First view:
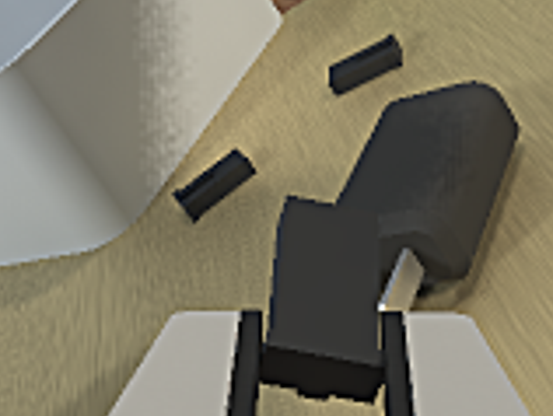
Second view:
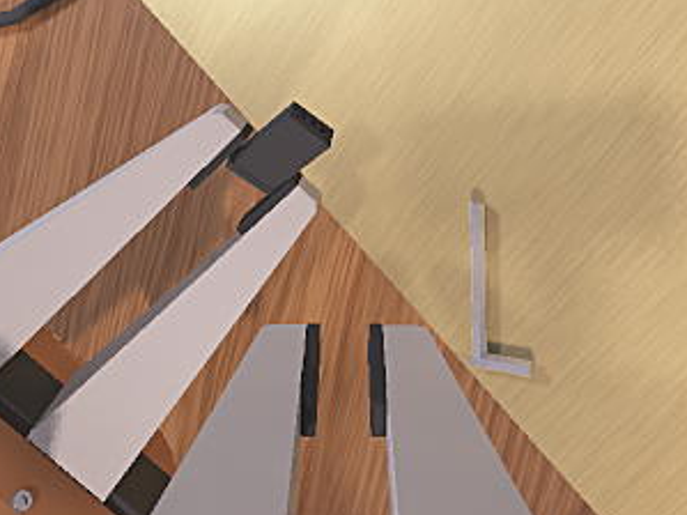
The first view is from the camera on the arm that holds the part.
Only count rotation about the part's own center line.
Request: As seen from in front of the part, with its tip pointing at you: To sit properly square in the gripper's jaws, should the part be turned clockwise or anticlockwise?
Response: Clockwise
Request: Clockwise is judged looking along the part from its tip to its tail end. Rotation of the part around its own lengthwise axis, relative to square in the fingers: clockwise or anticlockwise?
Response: Anticlockwise
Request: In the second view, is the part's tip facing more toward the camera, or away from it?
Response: Toward
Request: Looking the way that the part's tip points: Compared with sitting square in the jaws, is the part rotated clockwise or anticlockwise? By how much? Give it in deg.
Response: Clockwise, 13°
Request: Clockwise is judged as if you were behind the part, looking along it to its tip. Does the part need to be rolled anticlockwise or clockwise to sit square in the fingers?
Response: Anticlockwise
